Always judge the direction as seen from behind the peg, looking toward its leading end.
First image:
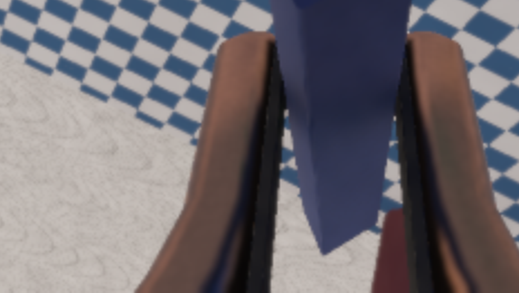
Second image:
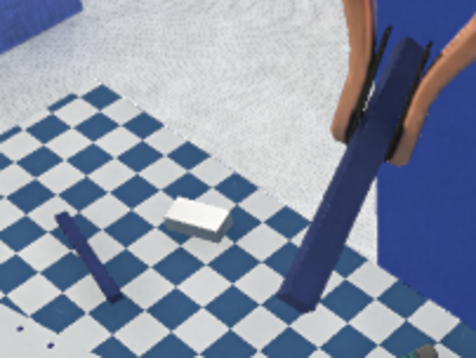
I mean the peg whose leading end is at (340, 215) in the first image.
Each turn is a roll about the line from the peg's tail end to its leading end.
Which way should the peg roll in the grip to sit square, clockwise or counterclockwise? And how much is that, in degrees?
27 degrees clockwise

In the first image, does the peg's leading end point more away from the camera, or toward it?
away
